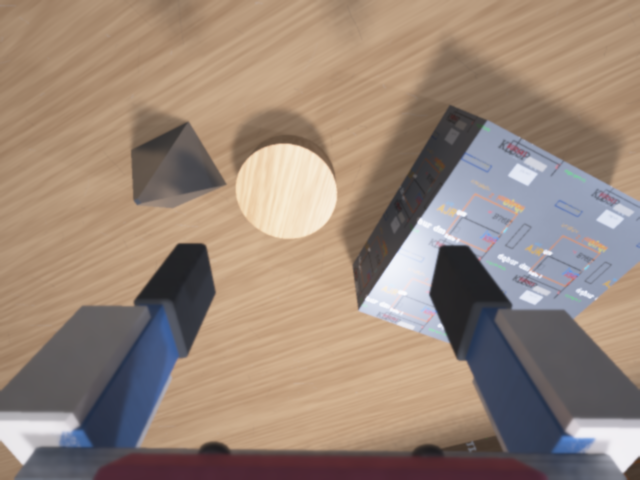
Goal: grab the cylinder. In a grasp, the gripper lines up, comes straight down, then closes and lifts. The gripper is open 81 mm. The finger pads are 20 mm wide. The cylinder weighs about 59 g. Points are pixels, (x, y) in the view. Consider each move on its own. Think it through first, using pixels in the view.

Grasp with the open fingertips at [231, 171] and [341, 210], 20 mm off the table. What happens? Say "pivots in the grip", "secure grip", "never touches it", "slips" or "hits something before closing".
Way in: clear.
The fingers overlap it by 6 mm from their tips.
Width at the pads: 67 mm
Once gripped, the pads press on it head-on.
Weight: about 59 g
Center of mass: [288, 187], 0 mm horizontally from the middle of where it's gripped
The pads can hold that.
Answer: secure grip

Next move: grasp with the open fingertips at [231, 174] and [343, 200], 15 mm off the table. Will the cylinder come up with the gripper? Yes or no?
Way in: clear.
The fingers overlap it by 12 mm from their tips.
Width at the pads: 68 mm
Once gripped, the pads press on it head-on.
Weight: about 59 g
Center of mass: [288, 187], 1 mm horizontally from the middle of where it's gripped
The pads can hold that.
Answer: Yes

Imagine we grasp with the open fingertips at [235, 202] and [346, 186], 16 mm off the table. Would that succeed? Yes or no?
Way in: clear.
The fingers overlap it by 10 mm from their tips.
Width at the pads: 67 mm
Once gripped, the pads press on it head-on.
Weight: about 59 g
Center of mass: [288, 187], 4 mm horizontally from the middle of where it's gripped
The pads can hold that.
Answer: Yes
